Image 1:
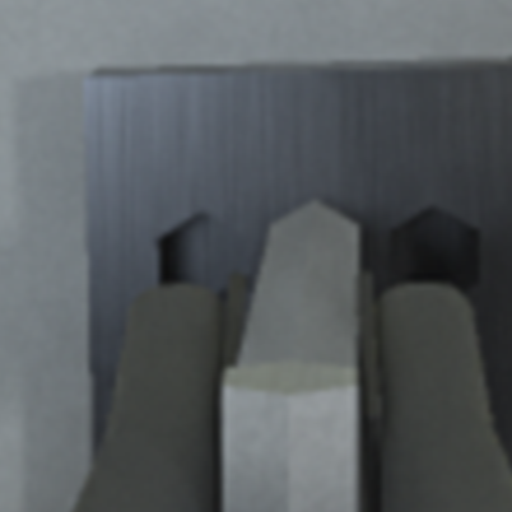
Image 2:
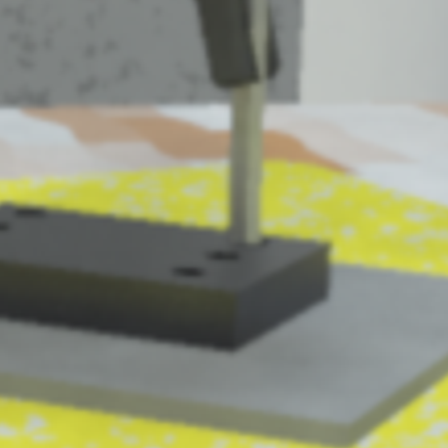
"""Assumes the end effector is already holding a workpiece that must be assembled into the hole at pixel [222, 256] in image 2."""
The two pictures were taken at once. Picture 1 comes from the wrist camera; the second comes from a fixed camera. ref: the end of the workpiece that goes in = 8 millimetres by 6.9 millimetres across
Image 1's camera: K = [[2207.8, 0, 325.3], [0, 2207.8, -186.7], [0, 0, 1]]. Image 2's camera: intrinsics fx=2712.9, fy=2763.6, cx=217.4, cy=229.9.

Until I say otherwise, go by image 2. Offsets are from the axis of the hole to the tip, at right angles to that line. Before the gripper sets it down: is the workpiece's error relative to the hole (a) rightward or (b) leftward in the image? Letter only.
a
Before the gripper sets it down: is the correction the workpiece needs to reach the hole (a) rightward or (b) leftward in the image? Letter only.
b
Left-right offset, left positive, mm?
-4.5 mm
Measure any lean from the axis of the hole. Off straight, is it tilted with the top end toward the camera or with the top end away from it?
Top away
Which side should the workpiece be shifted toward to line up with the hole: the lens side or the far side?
the lens side
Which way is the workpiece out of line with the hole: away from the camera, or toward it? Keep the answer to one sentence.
It is out of line away from the camera.
